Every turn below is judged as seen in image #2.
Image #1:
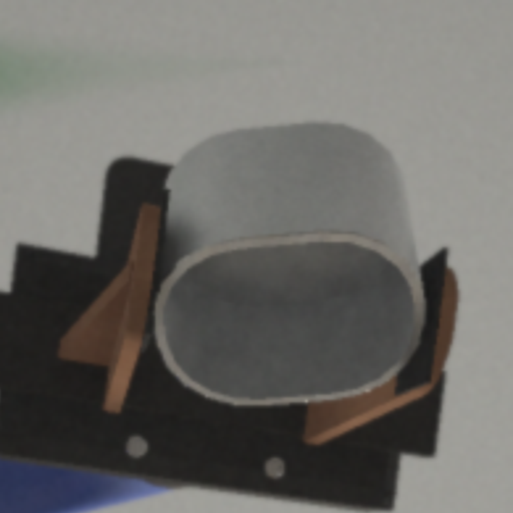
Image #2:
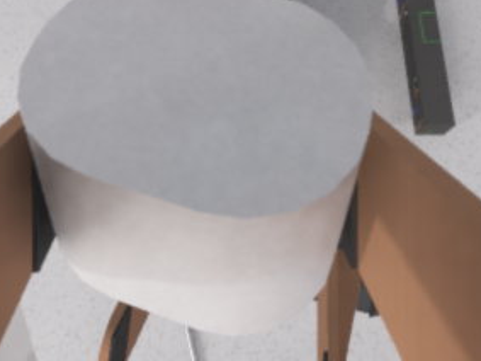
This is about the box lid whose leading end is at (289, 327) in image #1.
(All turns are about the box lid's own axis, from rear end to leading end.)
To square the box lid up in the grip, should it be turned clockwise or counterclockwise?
Counterclockwise

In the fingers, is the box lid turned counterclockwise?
No

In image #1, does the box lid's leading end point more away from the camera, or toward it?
Toward

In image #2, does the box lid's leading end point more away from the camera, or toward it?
Away
